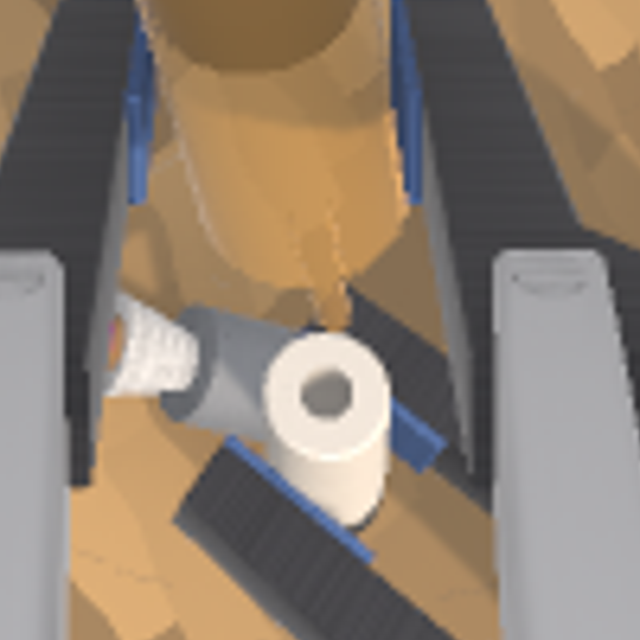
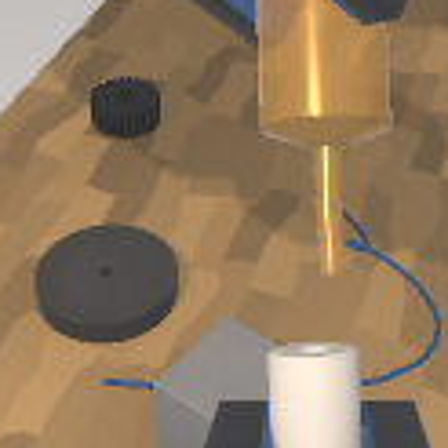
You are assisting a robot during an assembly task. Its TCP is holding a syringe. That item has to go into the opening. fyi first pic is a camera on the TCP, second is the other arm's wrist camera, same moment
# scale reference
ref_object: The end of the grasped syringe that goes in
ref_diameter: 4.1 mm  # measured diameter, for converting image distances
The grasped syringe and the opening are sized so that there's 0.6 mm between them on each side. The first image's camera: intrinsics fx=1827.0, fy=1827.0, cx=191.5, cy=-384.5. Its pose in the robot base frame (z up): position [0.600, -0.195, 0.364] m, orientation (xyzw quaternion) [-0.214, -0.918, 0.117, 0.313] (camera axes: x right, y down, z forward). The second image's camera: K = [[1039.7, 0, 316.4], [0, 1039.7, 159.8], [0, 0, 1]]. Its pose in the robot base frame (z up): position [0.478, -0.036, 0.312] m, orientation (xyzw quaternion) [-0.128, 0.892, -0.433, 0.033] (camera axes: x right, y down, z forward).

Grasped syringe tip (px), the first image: (333, 316)
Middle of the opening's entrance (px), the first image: (326, 392)
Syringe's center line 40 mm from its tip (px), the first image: (275, 69)
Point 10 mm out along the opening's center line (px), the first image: (327, 350)
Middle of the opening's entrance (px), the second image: (313, 349)
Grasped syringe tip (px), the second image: (331, 275)
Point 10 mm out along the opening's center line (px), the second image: (310, 279)
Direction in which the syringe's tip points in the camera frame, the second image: [0.04, 0.98, -0.18]
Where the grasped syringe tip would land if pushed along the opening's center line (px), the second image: (334, 347)
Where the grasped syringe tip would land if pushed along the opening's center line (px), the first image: (333, 361)
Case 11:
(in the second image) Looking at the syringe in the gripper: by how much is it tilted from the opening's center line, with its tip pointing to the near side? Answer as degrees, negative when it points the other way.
9
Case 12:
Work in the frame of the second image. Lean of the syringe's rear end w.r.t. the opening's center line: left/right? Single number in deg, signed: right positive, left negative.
0
